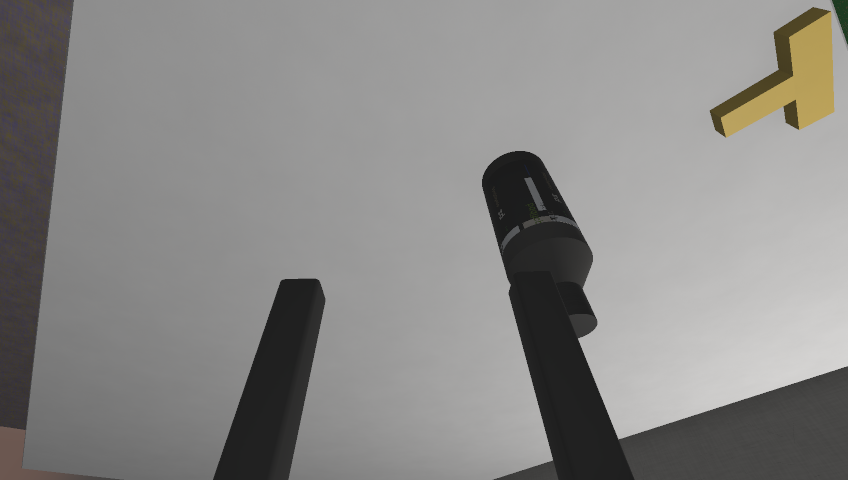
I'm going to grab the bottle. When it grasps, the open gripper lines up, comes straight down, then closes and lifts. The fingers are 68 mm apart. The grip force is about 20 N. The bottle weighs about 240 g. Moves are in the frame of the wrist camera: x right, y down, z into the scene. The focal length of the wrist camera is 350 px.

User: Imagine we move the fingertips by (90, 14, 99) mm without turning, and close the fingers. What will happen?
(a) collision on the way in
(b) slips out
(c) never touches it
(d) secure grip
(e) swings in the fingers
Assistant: d

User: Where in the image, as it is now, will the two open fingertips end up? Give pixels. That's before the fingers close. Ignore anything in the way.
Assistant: (507, 290) and (612, 286)
